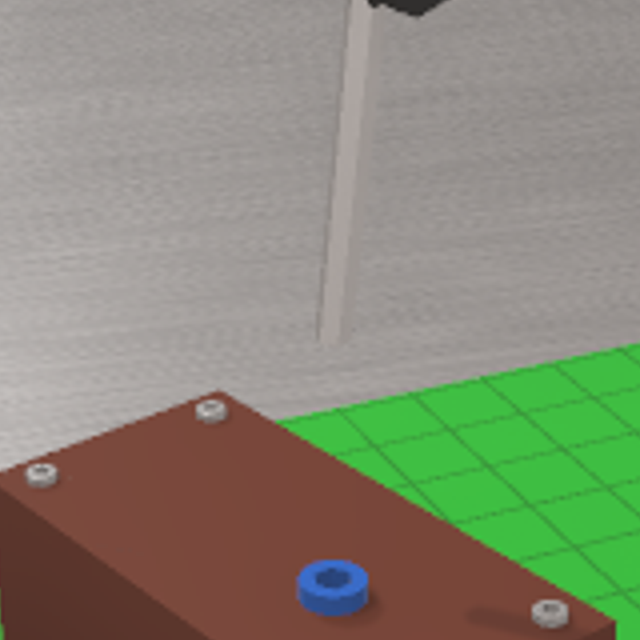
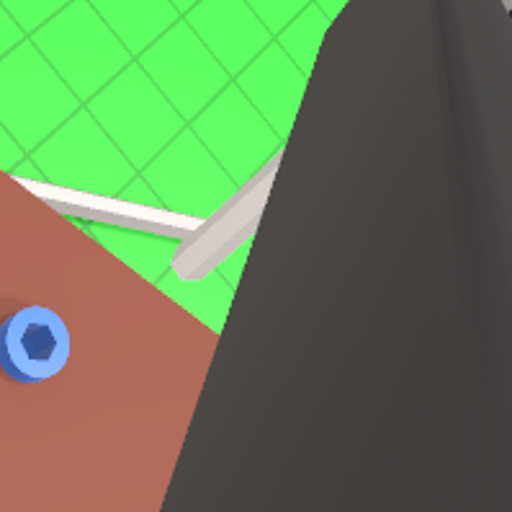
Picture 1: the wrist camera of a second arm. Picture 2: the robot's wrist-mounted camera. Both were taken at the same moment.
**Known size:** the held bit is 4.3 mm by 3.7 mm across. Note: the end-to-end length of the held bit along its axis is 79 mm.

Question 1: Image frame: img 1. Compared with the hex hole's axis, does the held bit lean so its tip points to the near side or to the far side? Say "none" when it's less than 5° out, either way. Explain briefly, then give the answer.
If it were straight, the held bit would be seen about 64° from end-on
It's seen about 56° from end-on
Its rear end leans 64 - 56 = 8° to the near side, so its tip points to the far side
So: Far side
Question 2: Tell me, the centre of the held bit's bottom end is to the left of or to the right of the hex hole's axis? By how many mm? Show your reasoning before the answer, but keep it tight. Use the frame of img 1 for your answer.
Tip at [333, 339], hex hole at [333, 578]
Gap along the axis ≈ 31.8 mm
Pushed straight in, it lands at [332, 579]
Its miss has a component of 0.7 px left
Scale that way ≈ 8.33 px/mm
Offset = 0.7 / 8.33 = 0.1 mm
So: 0.1 mm left
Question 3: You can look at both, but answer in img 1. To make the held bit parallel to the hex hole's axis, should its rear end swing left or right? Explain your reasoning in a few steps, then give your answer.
Tip at [333, 339]
30 mm back along its center line: [357, 94]
If it were straight, that would be at [333, 77]
The difference has a component of 23.2 px right
At about 9.72 px/mm, that's 23.2 / 9.72 = 2.4 mm
Its rear end leans asin(2.4 / 30) = 5° that way, so its tip points left
So: Left
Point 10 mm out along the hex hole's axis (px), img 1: [333, 506]
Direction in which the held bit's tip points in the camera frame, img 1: [-0.04, 0.75, 0.66]
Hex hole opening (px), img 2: [38, 341]
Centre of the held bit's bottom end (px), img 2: [187, 265]
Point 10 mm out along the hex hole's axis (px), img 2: [81, 320]
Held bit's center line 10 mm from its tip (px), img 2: [230, 226]
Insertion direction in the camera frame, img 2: [-0.62, 0.43, 0.65]
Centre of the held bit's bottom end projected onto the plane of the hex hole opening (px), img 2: [38, 340]
